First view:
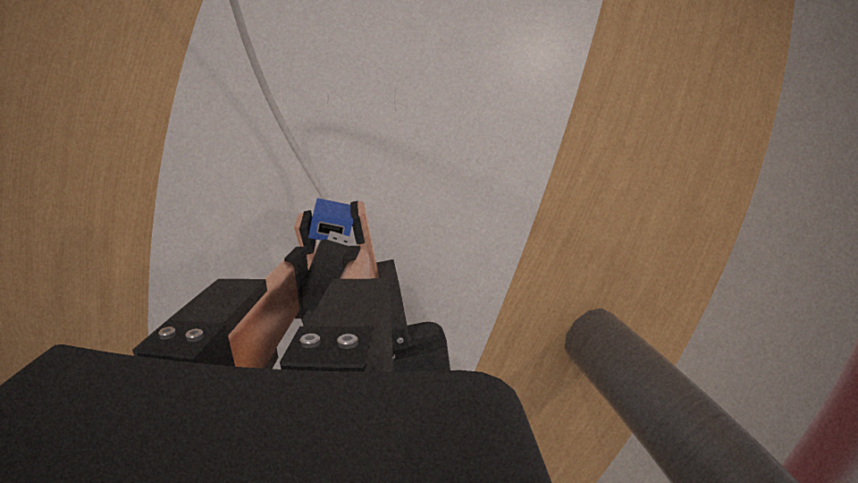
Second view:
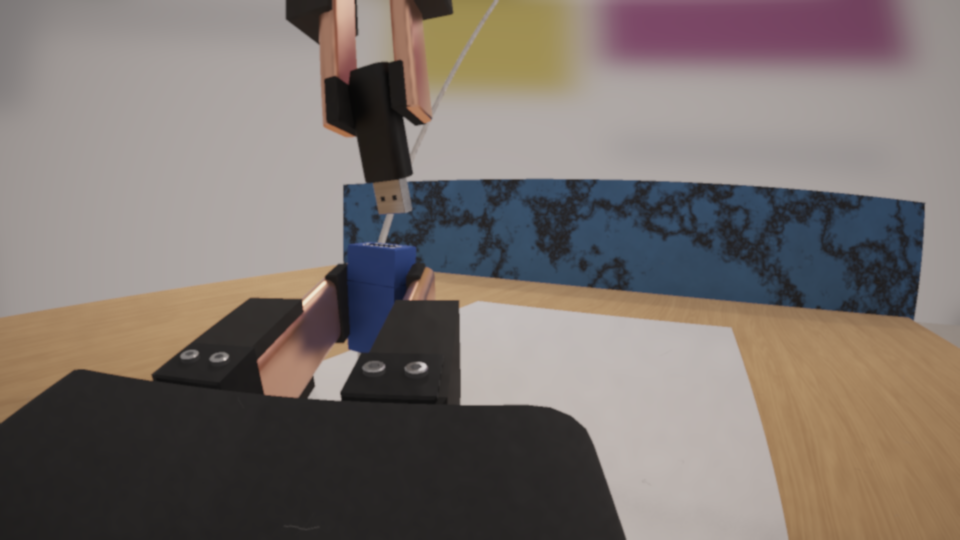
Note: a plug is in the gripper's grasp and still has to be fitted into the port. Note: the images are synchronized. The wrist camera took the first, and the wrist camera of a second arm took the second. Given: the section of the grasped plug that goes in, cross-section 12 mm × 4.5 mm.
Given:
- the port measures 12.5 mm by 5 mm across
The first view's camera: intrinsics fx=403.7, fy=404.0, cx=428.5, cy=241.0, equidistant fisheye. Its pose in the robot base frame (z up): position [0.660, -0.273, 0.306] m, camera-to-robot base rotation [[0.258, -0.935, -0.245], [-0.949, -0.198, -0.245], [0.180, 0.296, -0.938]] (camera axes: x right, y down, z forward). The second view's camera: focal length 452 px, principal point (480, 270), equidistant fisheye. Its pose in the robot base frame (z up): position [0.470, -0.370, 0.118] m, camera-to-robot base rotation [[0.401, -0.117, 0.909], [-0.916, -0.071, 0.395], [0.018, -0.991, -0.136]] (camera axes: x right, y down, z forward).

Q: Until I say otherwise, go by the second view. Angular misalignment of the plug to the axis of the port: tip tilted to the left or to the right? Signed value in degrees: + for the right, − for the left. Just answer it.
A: 14

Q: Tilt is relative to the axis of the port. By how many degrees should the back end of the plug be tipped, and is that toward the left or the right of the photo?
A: 14°, toward the right.

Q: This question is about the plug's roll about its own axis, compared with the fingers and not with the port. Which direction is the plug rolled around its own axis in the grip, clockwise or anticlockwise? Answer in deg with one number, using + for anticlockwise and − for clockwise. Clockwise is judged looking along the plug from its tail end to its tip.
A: -20

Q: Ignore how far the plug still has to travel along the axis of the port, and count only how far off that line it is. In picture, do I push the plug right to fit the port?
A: No

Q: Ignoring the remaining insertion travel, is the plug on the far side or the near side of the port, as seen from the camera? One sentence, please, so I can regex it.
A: It is on the near side.

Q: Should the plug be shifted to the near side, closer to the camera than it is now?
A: No

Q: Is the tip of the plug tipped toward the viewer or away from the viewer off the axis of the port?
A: away
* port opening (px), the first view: (330, 229)
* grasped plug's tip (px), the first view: (341, 238)
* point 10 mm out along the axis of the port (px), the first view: (330, 235)
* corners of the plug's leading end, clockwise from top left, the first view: (330, 230), (353, 237), (351, 245), (328, 238)
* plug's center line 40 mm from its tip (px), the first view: (326, 286)
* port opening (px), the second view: (381, 245)
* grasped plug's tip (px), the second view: (395, 212)
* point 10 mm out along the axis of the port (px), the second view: (382, 217)
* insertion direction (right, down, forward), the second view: [-0.06, 0.99, 0.15]
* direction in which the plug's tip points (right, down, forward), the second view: [0.15, 0.93, 0.32]
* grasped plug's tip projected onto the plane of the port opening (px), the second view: (394, 246)
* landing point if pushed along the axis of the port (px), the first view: (340, 231)

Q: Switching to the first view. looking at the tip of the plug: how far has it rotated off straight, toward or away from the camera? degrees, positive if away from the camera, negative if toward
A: -13°

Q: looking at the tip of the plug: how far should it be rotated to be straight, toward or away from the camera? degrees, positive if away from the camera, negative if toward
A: +13°
